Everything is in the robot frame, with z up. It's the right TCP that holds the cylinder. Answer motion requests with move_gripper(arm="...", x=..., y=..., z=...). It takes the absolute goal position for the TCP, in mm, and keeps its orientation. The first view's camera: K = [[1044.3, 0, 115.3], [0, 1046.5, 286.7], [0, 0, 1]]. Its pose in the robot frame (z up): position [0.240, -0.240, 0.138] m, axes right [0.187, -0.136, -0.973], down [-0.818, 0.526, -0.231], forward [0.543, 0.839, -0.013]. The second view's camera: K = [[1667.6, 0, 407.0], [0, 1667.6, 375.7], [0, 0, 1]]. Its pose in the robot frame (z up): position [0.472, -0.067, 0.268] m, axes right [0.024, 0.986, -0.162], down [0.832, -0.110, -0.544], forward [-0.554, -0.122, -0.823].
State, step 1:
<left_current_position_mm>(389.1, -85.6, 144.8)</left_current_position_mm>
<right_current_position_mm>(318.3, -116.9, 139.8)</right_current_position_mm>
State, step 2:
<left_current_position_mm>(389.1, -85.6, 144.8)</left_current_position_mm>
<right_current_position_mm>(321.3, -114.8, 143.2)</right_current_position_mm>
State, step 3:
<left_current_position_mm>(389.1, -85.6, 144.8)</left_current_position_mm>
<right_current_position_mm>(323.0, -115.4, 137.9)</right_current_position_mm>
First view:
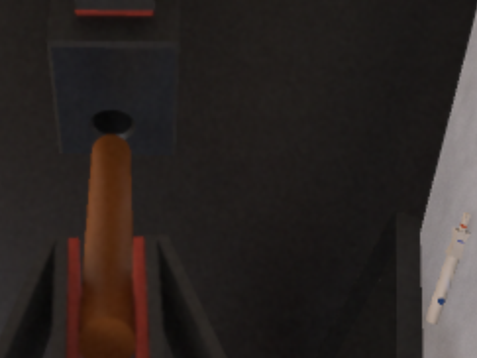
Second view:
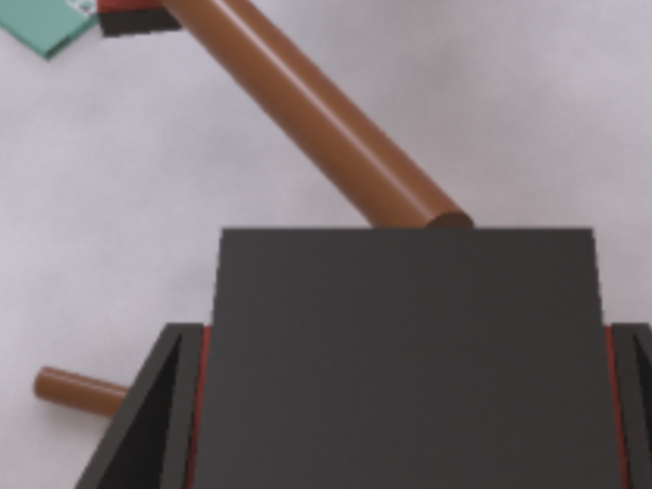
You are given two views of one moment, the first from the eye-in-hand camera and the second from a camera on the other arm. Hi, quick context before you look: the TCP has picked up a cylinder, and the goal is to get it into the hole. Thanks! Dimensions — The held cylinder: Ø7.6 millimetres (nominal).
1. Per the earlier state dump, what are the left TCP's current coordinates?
(389.1, -85.6, 144.8)
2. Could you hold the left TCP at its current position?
move_gripper(arm="left", x=389.1, y=-85.6, z=144.8)
